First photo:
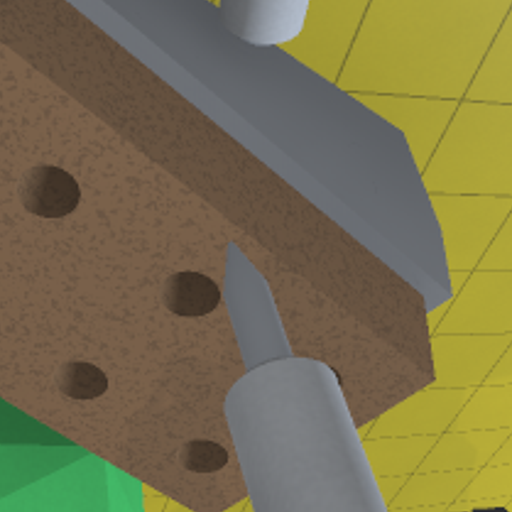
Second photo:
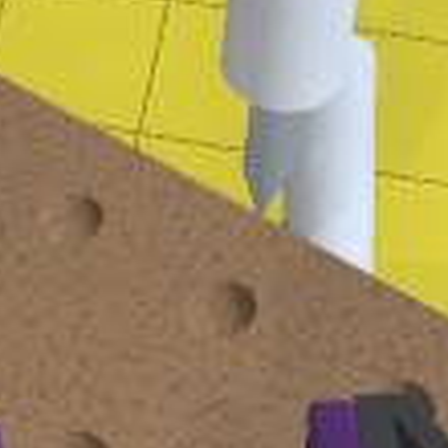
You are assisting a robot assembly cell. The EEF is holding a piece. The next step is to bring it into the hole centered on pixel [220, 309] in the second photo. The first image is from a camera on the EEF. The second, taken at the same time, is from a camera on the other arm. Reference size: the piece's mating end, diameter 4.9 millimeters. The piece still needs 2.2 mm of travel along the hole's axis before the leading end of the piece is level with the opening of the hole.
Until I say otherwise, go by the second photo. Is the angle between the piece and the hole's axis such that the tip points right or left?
left
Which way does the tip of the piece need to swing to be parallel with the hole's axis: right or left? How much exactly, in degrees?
right, 14.0°
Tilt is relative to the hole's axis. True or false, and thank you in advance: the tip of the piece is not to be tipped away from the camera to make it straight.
True
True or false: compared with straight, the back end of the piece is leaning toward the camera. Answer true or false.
true
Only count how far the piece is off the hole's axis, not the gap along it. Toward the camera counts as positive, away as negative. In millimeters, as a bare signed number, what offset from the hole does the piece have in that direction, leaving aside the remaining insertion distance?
-8.8
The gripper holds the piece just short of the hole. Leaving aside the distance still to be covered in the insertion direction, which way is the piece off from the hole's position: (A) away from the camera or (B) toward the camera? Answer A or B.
A
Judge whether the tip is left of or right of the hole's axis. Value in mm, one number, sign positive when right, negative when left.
+6.5
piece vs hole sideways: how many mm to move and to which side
6.5 mm, left
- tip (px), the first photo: (230, 244)
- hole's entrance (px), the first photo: (189, 294)
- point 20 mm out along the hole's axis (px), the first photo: (177, 421)
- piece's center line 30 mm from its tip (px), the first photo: (302, 459)
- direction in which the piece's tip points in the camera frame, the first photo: [-0.30, -0.70, 0.64]
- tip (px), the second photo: (260, 213)
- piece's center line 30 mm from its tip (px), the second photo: (290, 6)
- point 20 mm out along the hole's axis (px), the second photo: (178, 175)
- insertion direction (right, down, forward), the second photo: [0.21, 0.72, 0.66]
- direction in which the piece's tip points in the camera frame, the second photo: [-0.05, 0.69, 0.72]
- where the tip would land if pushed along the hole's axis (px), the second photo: (263, 227)
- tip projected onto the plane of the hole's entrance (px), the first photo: (231, 231)
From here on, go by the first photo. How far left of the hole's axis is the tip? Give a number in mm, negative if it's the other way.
-4.3
